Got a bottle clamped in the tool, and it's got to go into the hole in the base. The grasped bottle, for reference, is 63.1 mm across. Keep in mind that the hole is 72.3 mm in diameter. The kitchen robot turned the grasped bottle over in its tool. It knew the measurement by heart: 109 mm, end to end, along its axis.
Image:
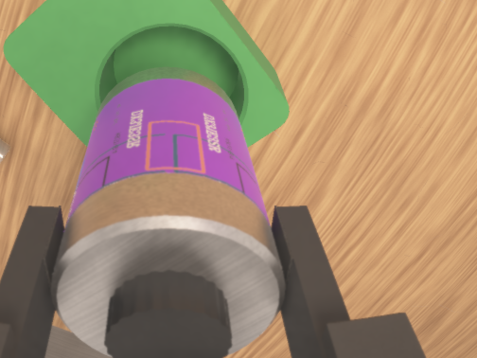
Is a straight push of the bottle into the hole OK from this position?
Not yet. Tilt the bottle's rear end 5° left, pivoting on its leading end. Then guide it straight in.

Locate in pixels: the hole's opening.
[170, 98]

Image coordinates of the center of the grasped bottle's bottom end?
[167, 132]

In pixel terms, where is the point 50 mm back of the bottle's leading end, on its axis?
[167, 203]

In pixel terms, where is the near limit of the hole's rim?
[182, 28]

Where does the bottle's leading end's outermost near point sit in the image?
[177, 70]

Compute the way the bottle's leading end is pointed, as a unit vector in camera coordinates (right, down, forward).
[0.00, -0.42, 0.91]

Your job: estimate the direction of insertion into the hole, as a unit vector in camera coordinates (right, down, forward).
[0.08, -0.42, 0.90]

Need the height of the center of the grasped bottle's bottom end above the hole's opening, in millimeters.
29 mm

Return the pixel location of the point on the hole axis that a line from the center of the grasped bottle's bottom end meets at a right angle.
[166, 126]

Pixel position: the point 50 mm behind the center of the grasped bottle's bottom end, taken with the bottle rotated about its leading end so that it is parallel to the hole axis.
[155, 203]

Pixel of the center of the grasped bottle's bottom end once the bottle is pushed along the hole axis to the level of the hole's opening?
[171, 104]
